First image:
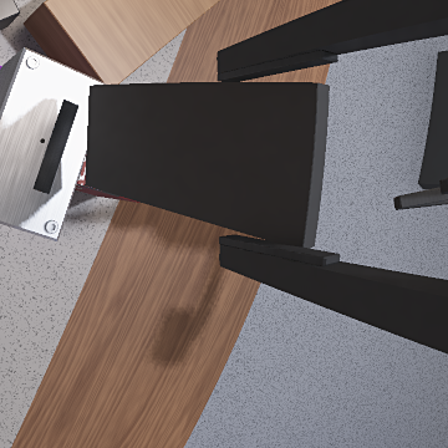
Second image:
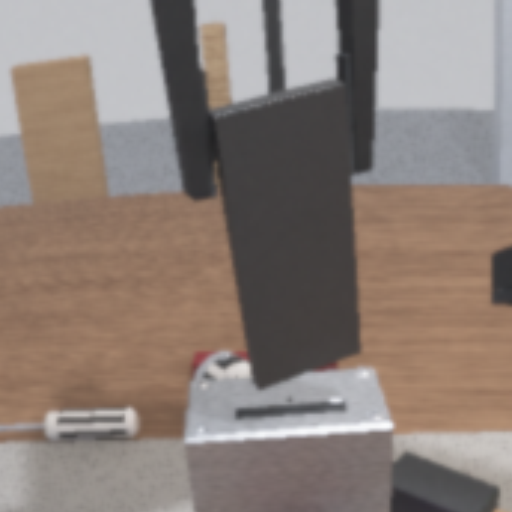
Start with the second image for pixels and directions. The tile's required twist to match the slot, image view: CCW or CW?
CW
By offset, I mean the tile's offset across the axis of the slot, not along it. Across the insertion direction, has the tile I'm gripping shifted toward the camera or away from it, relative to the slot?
It has shifted toward the camera.
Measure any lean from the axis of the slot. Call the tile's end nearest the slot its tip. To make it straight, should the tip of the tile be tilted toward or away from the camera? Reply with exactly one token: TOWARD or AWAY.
TOWARD
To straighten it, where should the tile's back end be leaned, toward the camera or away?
It should be leaned away from the camera.
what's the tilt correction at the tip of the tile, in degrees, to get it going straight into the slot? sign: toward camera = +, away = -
+11°
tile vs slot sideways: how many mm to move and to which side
6.4 mm, left
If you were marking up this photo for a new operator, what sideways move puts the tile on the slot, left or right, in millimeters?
Left, 6.4 mm
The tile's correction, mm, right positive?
-6.4 mm
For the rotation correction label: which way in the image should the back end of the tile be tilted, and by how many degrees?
Right, 3°
